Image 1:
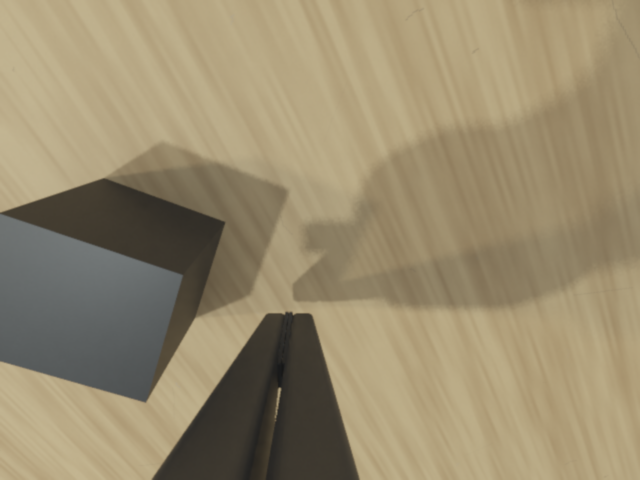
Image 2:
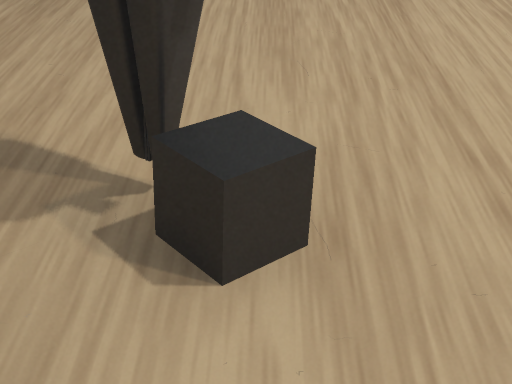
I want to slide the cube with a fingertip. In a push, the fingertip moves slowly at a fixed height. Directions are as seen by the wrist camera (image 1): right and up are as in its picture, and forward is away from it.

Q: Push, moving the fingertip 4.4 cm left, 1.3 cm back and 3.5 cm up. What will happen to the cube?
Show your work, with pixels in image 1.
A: The push goes from (289, 321) to (147, 221).
In image 1, it goes mostly left.
The center of mass is at (122, 279). Projected to the push's height, it's at (133, 270).
The push's line passes above the center of mass.
Pushing left, above the center of mass, turns it counterclockwise.
Answer: It slides, and turns counterclockwise by about 45° (seen from above).
